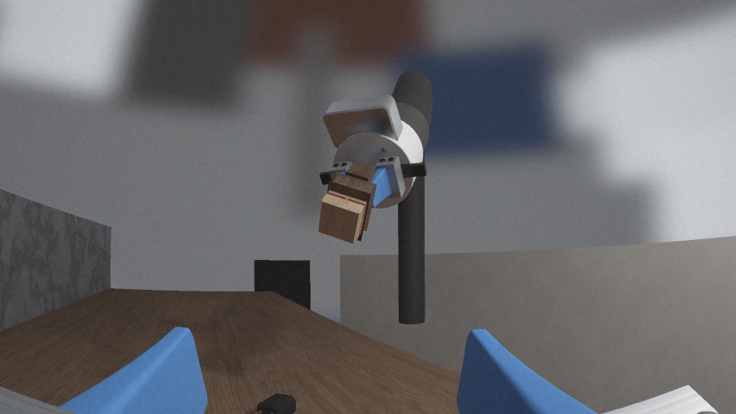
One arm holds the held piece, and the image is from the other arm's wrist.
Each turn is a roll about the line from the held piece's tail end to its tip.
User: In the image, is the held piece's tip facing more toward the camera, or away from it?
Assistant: toward

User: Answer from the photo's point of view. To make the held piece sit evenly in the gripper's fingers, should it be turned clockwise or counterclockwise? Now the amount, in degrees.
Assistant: 24° counterclockwise
